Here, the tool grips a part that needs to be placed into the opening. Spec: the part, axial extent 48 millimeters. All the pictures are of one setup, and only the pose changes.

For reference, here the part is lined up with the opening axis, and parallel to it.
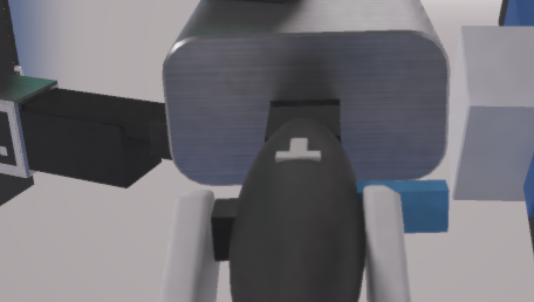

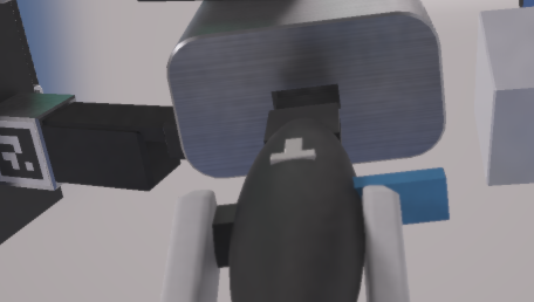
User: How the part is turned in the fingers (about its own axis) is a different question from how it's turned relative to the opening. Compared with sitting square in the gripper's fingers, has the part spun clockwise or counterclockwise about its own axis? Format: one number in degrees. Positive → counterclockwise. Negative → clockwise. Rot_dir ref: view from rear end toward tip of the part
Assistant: 6

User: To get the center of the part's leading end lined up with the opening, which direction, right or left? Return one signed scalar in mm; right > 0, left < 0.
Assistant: 0.0

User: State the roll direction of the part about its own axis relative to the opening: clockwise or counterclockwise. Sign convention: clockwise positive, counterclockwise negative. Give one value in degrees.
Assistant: 0

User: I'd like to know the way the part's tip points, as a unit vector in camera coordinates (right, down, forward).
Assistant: [0.00, -0.33, 0.94]

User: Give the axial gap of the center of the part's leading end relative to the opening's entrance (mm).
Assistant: 6.6

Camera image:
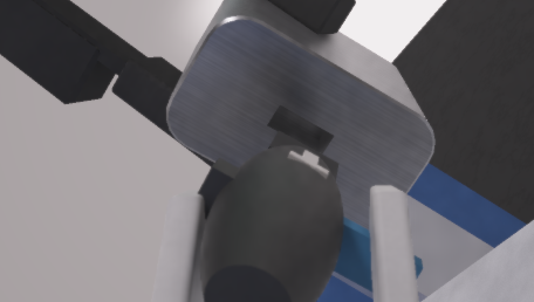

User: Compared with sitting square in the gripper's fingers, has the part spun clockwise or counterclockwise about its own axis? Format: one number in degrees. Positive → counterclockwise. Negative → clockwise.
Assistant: -30

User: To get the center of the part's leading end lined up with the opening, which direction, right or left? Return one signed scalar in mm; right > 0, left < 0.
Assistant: 0.0

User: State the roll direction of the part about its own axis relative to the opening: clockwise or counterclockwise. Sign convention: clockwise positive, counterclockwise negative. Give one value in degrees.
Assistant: -3

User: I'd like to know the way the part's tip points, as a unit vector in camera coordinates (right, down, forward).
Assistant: [0.06, -0.11, 0.99]

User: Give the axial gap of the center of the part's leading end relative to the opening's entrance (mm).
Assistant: 11.4

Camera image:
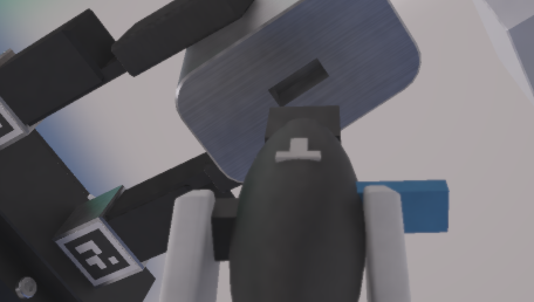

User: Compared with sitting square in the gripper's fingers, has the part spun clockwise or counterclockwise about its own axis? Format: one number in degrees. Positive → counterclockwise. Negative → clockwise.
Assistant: 0

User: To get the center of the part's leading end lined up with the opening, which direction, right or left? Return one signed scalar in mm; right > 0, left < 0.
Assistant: 0.5

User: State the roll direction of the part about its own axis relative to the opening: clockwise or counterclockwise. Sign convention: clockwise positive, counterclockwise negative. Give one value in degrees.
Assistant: 31

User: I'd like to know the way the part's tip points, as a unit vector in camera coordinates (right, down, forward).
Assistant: [0.00, -0.33, 0.94]

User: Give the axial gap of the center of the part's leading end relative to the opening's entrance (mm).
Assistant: 22.5

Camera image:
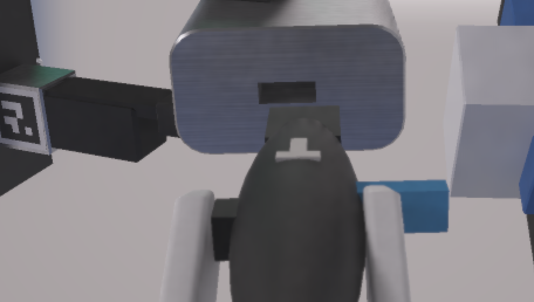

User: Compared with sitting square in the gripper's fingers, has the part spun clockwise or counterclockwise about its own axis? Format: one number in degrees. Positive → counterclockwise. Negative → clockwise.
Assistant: 0

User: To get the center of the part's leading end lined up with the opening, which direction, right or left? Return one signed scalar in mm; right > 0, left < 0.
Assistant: -3.1

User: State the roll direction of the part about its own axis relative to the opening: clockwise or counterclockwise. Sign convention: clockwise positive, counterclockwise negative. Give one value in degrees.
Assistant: 0

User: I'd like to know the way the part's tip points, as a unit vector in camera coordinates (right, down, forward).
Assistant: [0.00, -0.33, 0.94]

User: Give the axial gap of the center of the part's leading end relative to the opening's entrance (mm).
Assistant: 23.8

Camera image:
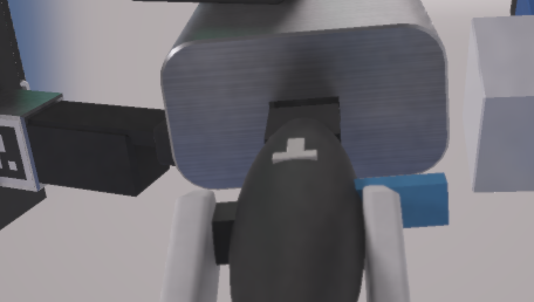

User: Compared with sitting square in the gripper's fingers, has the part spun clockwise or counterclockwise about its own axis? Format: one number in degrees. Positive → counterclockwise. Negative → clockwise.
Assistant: 3

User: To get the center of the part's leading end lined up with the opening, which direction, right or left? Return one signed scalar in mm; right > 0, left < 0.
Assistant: -0.1

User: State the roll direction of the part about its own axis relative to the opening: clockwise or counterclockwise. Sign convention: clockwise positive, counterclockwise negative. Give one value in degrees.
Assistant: 0

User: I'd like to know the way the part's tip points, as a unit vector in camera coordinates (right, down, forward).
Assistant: [0.00, -0.33, 0.94]

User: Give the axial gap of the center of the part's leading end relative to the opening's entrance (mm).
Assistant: 1.8

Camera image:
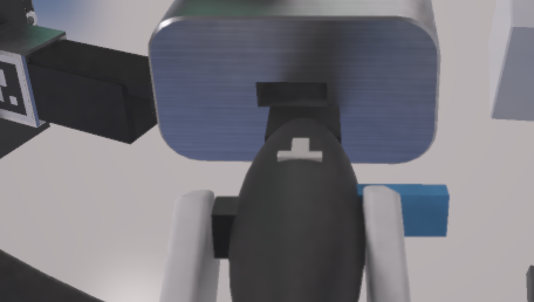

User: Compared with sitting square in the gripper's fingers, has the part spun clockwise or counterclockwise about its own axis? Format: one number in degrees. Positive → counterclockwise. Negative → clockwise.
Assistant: -2

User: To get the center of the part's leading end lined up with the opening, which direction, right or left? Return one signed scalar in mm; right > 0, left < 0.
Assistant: -2.4

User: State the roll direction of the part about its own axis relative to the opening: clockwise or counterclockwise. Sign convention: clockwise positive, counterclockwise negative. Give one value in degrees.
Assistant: 2

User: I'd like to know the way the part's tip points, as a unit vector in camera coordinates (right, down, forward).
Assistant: [0.00, -0.33, 0.94]

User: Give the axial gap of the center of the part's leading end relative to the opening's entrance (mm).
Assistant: 1.5
